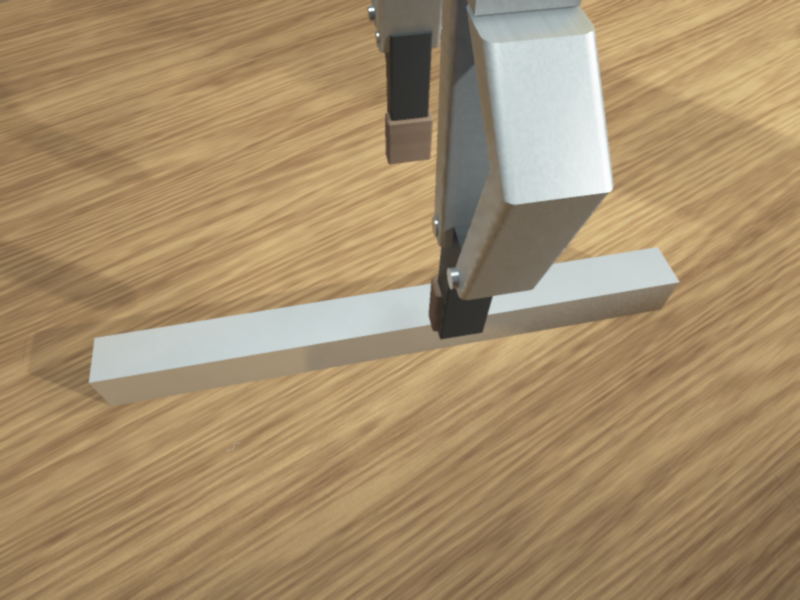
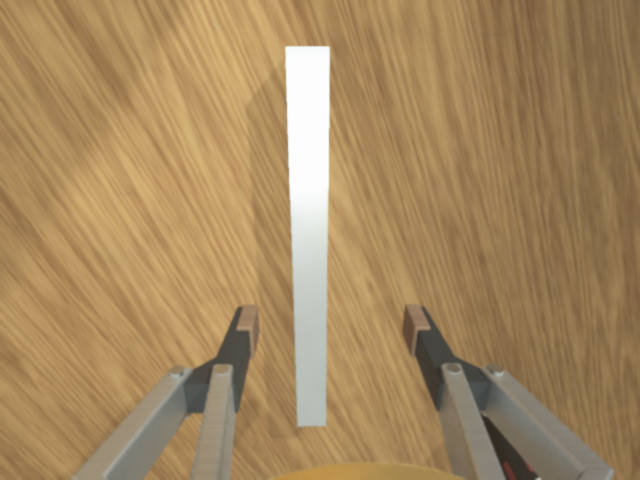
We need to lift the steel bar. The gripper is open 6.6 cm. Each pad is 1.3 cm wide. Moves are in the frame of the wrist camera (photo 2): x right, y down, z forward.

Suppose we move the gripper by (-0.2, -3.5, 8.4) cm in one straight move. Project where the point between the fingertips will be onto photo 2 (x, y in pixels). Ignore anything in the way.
(324, 241)

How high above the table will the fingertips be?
-1.1 cm

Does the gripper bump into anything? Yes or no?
Yes
